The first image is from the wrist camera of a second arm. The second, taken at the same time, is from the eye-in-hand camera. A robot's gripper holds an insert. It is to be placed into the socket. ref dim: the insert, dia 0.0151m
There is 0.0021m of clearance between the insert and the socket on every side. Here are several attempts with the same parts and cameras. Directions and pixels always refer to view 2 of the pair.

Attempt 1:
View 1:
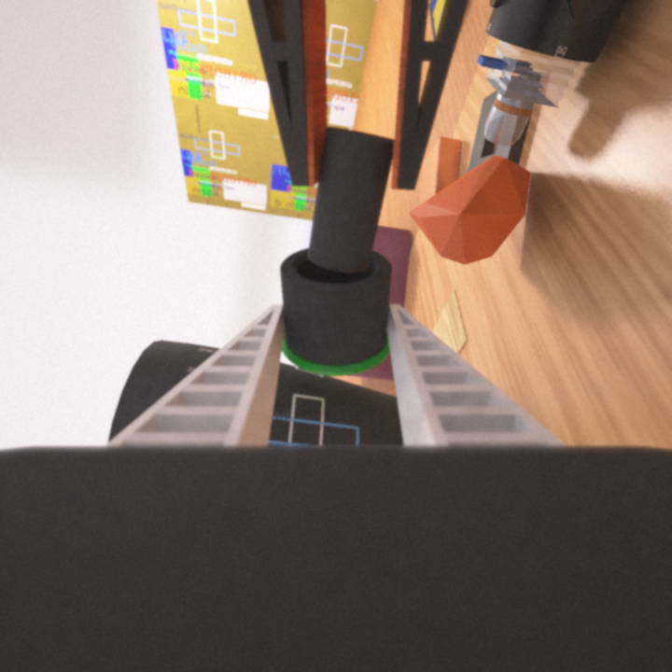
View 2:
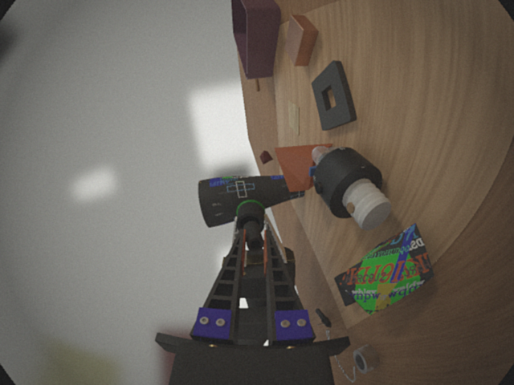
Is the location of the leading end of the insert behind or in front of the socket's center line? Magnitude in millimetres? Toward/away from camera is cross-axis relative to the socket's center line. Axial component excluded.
2 mm behind

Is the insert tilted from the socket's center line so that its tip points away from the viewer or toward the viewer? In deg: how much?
6 deg away

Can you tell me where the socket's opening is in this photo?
(250, 225)

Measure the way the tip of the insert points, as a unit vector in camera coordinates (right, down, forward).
[-0.16, -0.34, 0.93]

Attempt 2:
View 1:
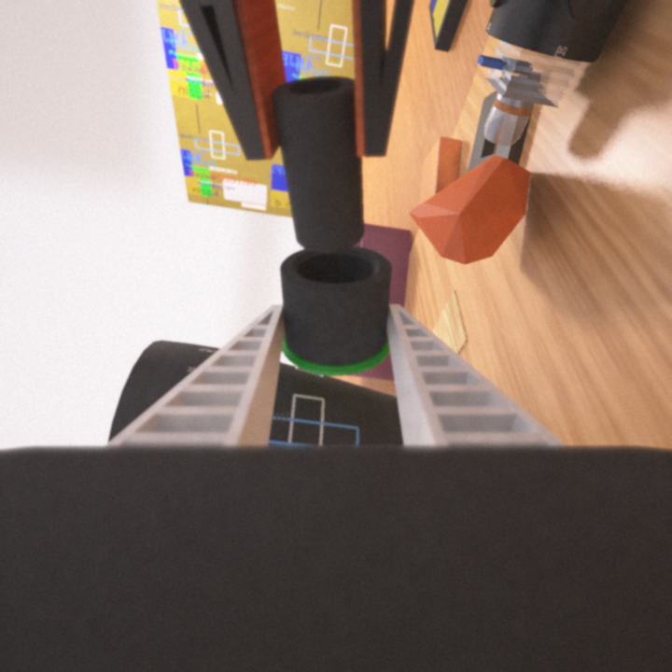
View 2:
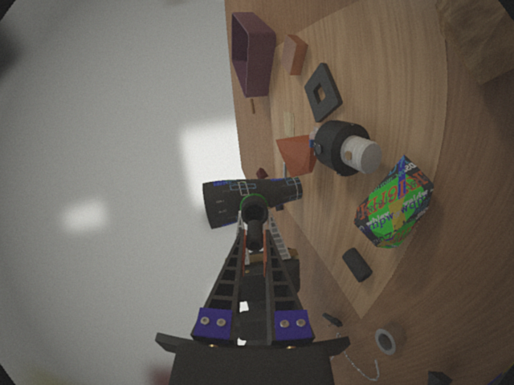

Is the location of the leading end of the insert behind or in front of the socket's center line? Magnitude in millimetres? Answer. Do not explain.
8 mm behind

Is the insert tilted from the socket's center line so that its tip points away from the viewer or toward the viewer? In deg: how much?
11 deg toward

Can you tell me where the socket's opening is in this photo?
(254, 214)

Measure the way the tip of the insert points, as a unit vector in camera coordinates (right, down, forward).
[0.00, -0.43, 0.90]

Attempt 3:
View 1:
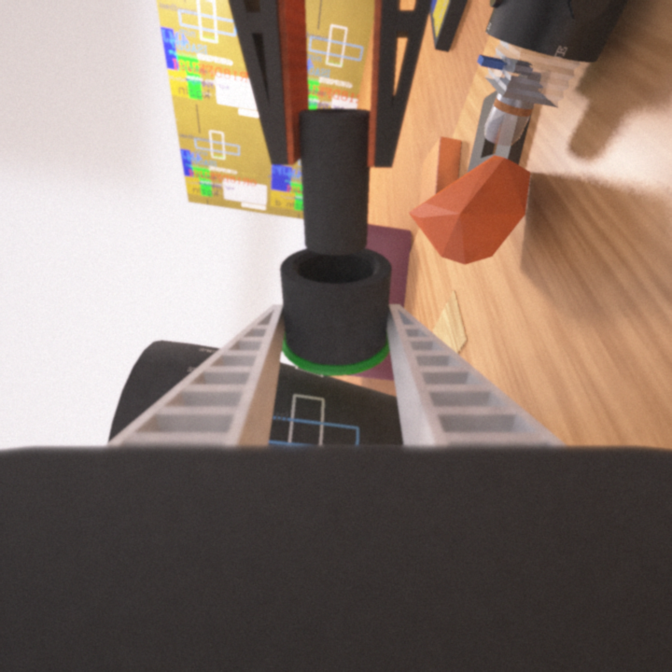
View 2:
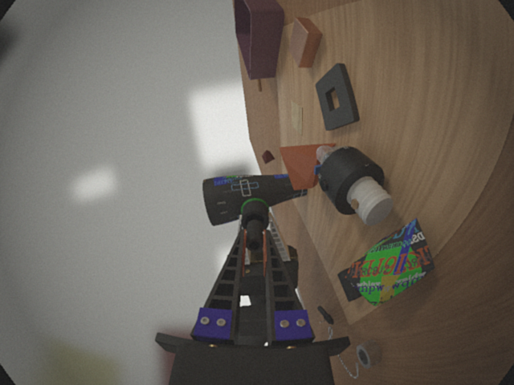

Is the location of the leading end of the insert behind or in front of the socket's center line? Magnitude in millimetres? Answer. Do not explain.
0 mm

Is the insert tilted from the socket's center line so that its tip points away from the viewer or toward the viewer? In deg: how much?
0 deg

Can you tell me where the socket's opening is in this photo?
(255, 223)

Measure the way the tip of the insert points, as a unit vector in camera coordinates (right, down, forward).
[0.00, -0.43, 0.90]

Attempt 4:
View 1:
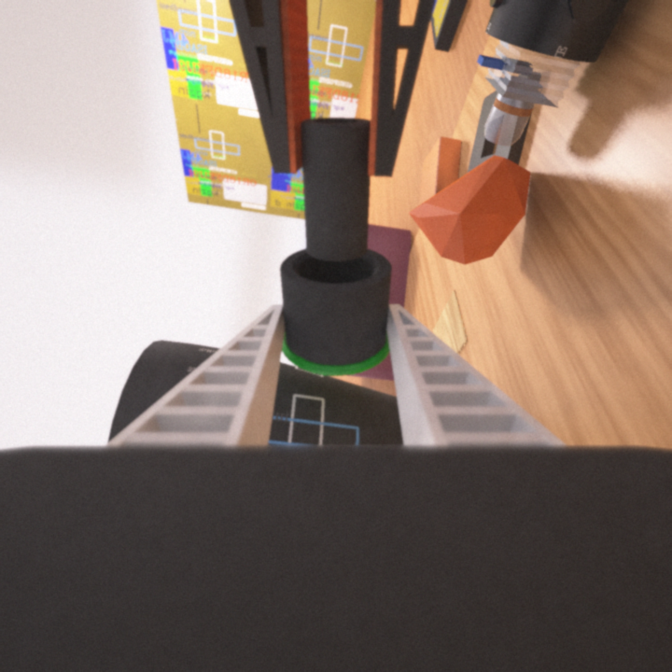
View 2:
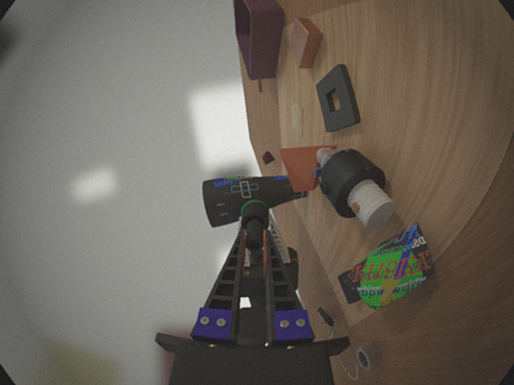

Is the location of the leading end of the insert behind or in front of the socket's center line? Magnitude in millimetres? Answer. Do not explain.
1 mm in front

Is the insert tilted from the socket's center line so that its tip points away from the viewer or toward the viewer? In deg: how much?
0 deg

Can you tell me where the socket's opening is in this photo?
(254, 225)

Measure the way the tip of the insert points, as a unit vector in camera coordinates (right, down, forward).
[0.00, -0.43, 0.90]

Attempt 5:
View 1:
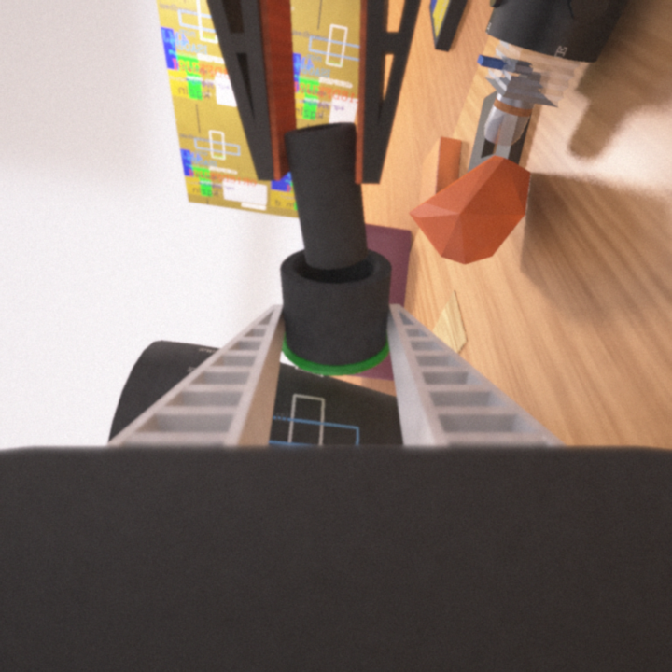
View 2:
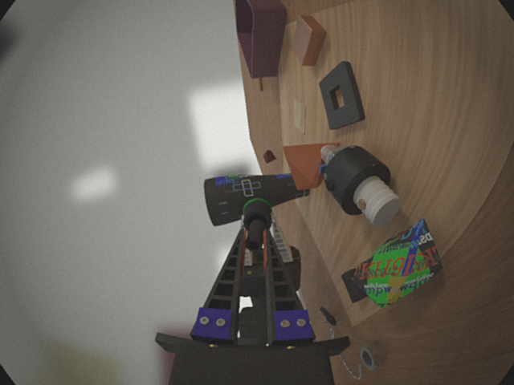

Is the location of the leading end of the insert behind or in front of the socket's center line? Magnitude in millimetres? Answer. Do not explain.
1 mm behind

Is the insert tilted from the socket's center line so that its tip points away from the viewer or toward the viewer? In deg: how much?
0 deg

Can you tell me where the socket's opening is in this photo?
(257, 223)

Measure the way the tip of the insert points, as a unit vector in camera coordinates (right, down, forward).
[0.13, -0.43, 0.89]

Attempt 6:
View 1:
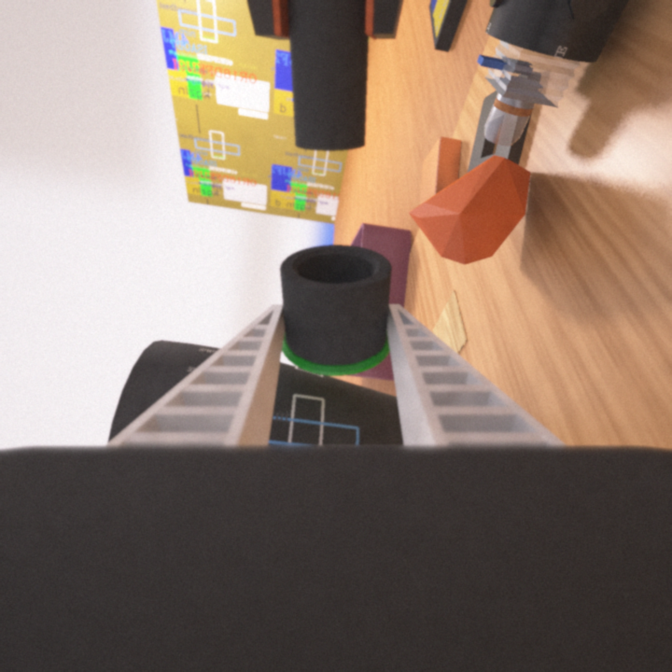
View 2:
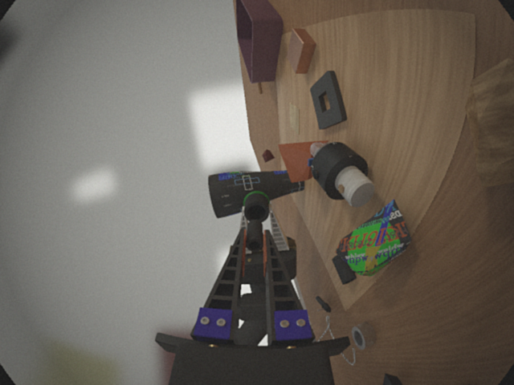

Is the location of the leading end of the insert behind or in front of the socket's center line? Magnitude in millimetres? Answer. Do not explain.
2 mm in front

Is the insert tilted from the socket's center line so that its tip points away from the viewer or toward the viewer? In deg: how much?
1 deg toward

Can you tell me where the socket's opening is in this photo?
(256, 213)

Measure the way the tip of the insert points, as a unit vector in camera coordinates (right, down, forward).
[0.00, -0.44, 0.90]
